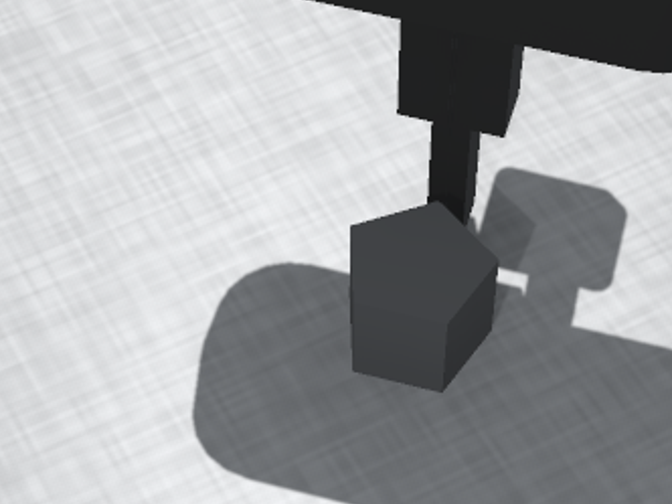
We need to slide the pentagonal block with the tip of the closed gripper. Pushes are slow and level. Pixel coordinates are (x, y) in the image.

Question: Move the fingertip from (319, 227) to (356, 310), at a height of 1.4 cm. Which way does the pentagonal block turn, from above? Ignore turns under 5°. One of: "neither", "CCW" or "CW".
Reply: CCW
